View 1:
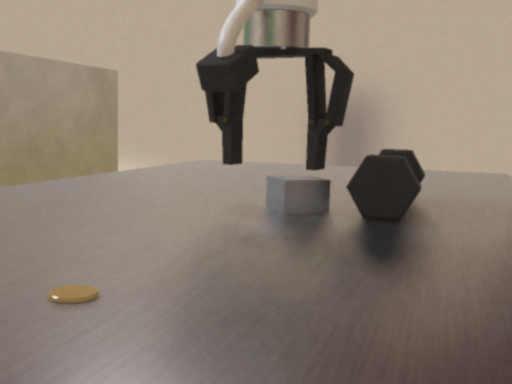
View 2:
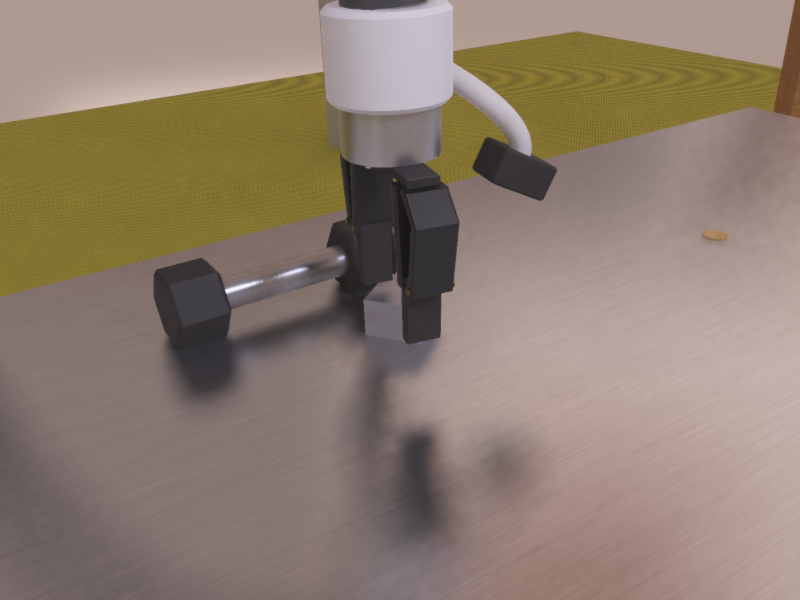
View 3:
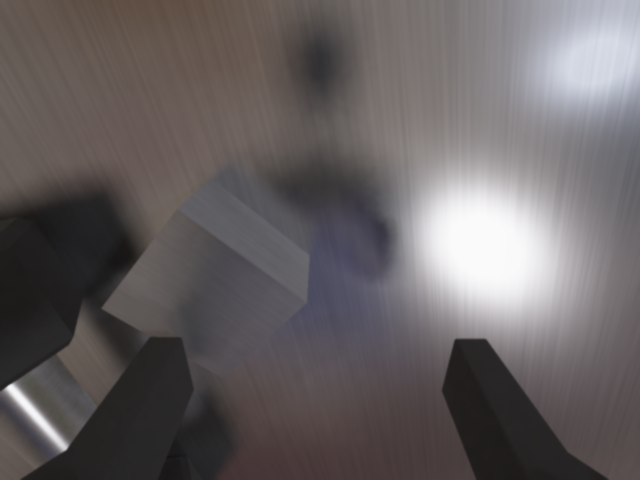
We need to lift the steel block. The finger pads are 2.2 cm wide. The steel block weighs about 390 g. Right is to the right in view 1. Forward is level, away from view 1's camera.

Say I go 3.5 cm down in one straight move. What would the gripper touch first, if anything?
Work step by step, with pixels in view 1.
Path of the gripper's tip: (272, 166) to (271, 204)
Height above the table: 3.5 cm to -0.1 cm
After 0.7 cm, a finger hits the steel block at (305, 177).
Answer: The steel block
